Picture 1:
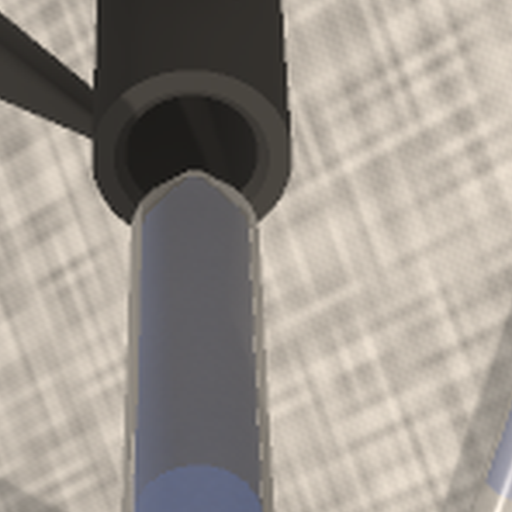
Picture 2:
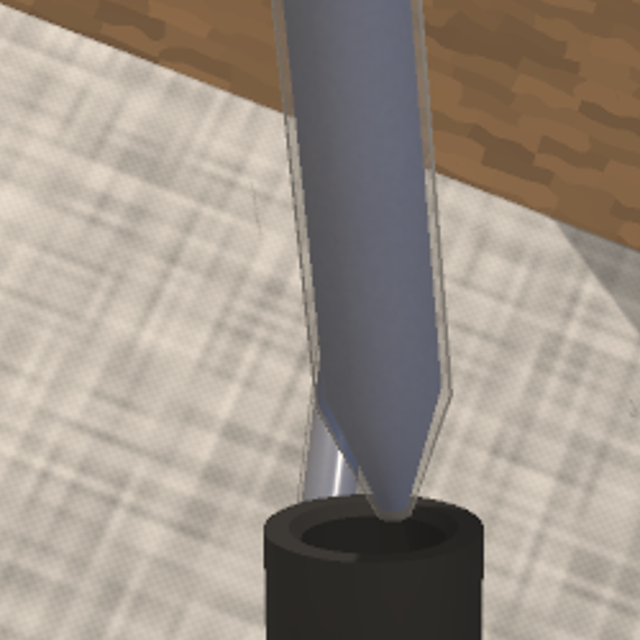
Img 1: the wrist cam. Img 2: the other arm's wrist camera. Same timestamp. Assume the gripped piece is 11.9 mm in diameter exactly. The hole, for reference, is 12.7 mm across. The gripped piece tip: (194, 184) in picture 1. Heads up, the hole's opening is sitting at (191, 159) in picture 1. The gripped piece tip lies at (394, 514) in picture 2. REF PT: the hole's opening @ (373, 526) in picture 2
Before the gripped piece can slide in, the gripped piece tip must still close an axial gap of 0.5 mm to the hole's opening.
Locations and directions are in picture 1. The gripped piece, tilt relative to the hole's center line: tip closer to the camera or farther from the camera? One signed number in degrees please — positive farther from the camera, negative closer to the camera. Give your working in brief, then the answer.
If it were straight, the gripped piece would be seen about 32° from end-on
It's seen about 26° from end-on
Its tail end leans 32 - 26 = 6° closer to the camera, so its tip points farther from the camera
Final answer: 6

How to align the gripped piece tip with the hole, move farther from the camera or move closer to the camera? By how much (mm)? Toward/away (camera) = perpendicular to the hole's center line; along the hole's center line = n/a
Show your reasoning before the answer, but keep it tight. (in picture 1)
Picture 1: tip at (194, 184), hole at (191, 159)
Picture 2: tip at (394, 514), hole at (373, 526)
Let g be the gap along the axis, d the offset away from picture 1's camera, and s the offset to the right in picture 1
s ≈ 0.2 mm
In picture 1 it looks 2.4 mm out along the axis: 0.52 g + 0.85 d = 2.4
In picture 2 it looks 1.0 mm out along the axis: 0.95 g + 0.19 d + 0.25 s = 1.0
Solving: g = 0.5 mm, d = 2.5 mm
Final answer: closer, 2.5 mm
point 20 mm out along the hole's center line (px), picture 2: (372, 300)
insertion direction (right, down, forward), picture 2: [0.00, 0.94, 0.33]
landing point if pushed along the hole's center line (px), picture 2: (394, 520)
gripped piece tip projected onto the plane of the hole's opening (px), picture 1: (194, 181)

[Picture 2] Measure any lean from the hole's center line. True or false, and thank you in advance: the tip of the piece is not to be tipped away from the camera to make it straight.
True

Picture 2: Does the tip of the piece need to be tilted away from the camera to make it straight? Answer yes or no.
no

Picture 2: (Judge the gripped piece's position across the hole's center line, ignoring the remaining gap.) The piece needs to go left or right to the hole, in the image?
Left
